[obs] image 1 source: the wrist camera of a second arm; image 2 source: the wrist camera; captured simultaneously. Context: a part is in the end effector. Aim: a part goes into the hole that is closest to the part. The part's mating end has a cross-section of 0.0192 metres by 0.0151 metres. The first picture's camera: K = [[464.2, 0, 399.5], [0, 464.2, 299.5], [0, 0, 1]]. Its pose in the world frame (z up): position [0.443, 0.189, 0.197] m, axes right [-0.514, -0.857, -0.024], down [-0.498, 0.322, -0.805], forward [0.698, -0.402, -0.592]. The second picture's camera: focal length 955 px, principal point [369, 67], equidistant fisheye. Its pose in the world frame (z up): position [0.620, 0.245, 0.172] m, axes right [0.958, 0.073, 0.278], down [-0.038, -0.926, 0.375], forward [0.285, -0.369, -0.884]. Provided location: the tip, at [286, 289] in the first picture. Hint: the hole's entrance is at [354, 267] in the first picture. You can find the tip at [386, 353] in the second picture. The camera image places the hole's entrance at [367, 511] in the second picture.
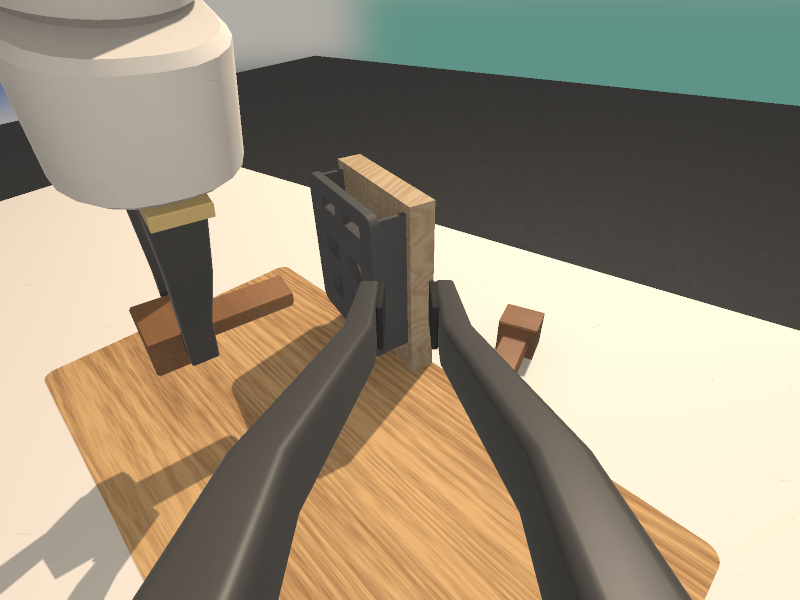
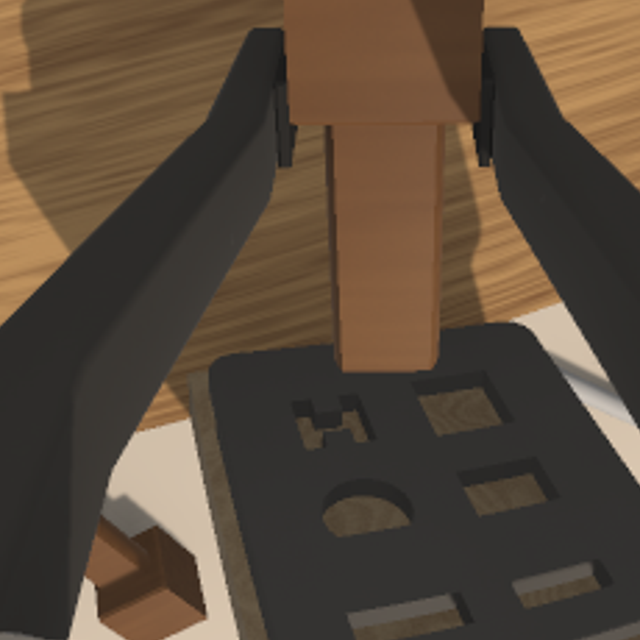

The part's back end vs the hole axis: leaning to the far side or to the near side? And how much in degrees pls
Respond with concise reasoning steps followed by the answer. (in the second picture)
If it were straight, the part would be seen about 51° from end-on
It's seen about 48° from end-on
Its back end leans 51 - 48 = 3° to the near side, so its tip points to the far side
So: Near side, 3°
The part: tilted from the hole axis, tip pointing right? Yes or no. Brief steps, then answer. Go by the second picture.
Tip at [386, 353]
50 mm back along its center line: [384, 111]
If it were straight, that would be at [411, 106]
The difference has a component of 26.4 px left
At about 6.35 px/mm, that's 26.4 / 6.35 = 4.2 mm
Its back end leans asin(4.2 / 50) = 5° that way, so its tip points right
So: Yes
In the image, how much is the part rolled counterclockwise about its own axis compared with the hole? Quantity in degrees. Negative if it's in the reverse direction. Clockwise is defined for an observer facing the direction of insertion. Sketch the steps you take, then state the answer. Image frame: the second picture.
Across its tip, its midline runs from [337, 353] to [434, 352]
Matched to the hole, that would run from [339, 362] to [432, 343]
So it's rolled about 17° clockwise
So: -17
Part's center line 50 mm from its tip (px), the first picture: [200, 322]
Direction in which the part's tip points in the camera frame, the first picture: [0.80, -0.35, 0.48]
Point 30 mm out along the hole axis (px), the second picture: [379, 409]
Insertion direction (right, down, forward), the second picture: [-0.07, 0.93, 0.37]
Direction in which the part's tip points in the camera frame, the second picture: [0.01, 0.91, 0.41]
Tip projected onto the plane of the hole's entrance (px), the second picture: [368, 511]
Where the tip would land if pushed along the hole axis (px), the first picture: [354, 267]
